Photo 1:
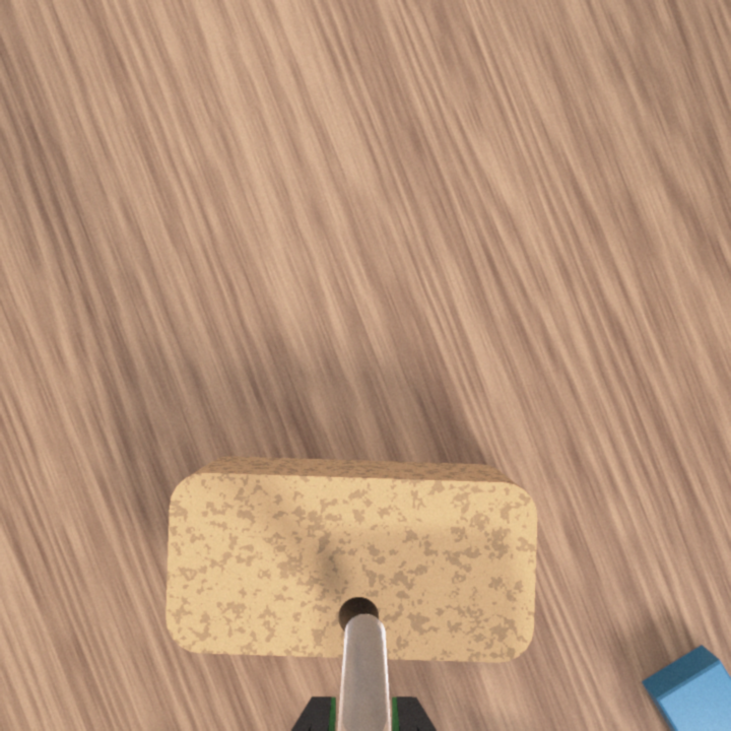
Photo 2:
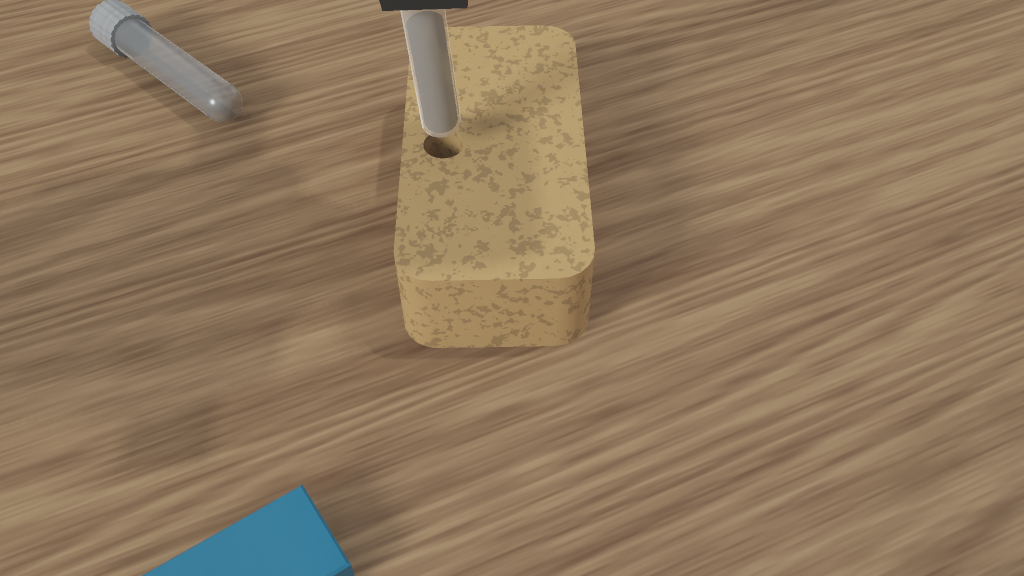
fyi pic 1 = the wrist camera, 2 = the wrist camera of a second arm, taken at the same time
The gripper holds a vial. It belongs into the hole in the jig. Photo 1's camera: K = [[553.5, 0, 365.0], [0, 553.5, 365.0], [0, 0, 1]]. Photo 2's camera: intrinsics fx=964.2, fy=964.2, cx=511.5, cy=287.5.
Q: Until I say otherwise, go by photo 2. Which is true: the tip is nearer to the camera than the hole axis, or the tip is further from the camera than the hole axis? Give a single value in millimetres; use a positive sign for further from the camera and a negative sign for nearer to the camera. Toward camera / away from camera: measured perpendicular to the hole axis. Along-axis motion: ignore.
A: -1.6
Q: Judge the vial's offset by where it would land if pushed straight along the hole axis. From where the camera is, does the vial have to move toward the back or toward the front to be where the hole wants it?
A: back
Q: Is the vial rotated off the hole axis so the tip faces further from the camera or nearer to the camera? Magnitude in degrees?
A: nearer, 0.5 degrees
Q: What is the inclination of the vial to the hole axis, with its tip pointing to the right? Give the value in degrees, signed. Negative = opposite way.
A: 3.6
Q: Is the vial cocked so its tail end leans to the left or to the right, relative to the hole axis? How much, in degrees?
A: left, 3.6 degrees
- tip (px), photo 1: (365, 631)
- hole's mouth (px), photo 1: (358, 617)
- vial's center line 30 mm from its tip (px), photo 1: (364, 720)
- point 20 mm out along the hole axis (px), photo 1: (357, 659)
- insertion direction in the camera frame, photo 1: [0.00, 0.00, 1.00]
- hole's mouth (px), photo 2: (443, 144)
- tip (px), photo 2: (442, 125)
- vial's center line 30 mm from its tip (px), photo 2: (424, 19)
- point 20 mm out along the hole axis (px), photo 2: (438, 79)
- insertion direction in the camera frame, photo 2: [0.01, 0.63, 0.77]
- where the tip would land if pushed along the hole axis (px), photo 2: (443, 148)
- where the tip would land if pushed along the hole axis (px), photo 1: (365, 617)
